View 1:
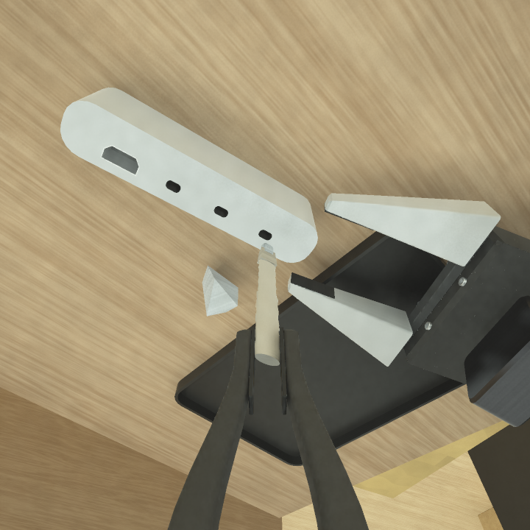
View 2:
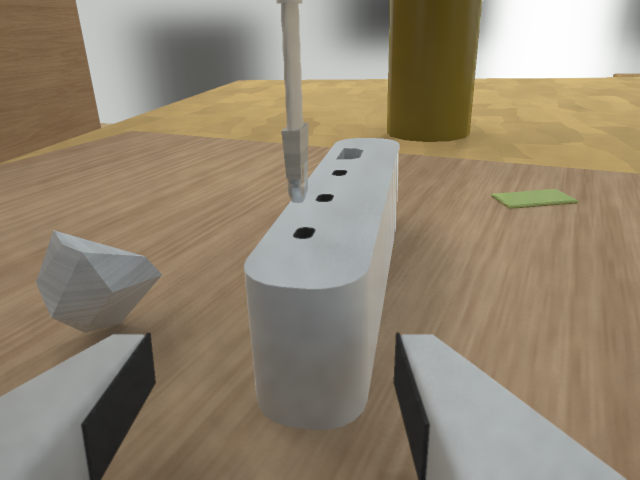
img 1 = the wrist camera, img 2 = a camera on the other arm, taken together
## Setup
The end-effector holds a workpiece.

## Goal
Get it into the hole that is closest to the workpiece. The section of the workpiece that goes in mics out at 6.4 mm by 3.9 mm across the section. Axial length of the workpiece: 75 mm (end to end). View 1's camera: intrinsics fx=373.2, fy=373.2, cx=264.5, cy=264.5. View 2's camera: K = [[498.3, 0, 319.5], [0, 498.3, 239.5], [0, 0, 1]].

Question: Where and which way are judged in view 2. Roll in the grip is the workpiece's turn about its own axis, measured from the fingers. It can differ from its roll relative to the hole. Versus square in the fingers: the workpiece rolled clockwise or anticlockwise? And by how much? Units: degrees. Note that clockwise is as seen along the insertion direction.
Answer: clockwise, 31°
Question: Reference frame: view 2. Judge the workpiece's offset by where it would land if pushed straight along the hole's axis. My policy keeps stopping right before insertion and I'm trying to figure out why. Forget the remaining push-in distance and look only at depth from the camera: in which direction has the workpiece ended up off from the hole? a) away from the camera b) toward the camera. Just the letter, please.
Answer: b
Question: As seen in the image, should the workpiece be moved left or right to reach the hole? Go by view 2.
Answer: Right
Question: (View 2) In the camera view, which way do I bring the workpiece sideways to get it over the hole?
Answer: To the right
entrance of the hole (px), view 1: (265, 235)
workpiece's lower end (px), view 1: (267, 246)
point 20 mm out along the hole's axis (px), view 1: (265, 255)
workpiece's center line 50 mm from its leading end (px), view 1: (267, 311)
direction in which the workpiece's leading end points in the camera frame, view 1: [0.00, -0.56, 0.83]
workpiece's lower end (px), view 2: (298, 199)
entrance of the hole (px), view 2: (304, 232)
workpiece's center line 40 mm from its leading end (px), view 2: (289, 8)
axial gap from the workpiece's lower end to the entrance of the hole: 8.8 mm
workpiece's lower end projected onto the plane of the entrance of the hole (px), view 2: (300, 235)
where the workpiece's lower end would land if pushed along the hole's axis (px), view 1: (267, 237)
